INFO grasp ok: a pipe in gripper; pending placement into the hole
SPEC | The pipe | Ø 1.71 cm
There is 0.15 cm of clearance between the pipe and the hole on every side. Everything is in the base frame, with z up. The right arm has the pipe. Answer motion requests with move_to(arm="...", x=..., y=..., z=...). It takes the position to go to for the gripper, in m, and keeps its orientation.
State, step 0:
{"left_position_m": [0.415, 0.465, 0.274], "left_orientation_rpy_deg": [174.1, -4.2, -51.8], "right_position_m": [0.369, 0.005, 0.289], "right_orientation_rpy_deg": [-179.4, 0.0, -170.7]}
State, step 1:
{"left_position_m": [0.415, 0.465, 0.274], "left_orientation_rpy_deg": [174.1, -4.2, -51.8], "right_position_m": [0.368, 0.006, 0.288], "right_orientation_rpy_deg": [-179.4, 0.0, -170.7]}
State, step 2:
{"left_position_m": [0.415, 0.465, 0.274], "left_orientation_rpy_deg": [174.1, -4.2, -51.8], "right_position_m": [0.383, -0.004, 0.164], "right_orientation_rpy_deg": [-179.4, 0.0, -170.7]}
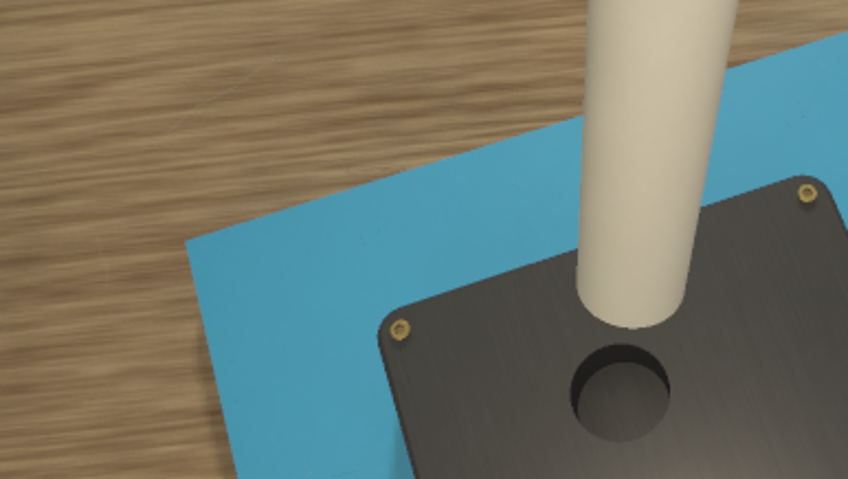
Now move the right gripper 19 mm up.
move_to(arm="right", x=0.383, y=-0.004, z=0.183)

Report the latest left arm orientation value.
[174.1, -4.2, -51.8]
